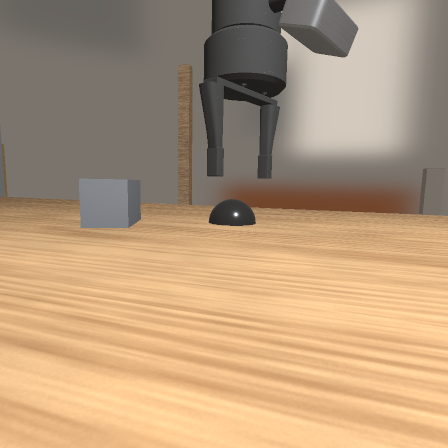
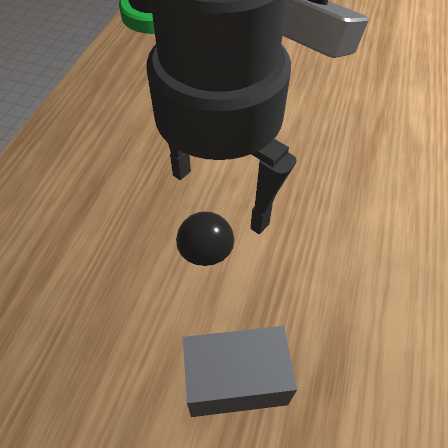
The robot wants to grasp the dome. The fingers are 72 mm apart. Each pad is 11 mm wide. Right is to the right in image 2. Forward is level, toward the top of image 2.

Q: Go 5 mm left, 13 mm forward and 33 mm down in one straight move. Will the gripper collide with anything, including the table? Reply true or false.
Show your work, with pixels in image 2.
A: Path of the gripper's tip: (219, 198) to (214, 210)
Height above the table: 48 mm to 15 mm
Nothing is in the way.
Answer: false
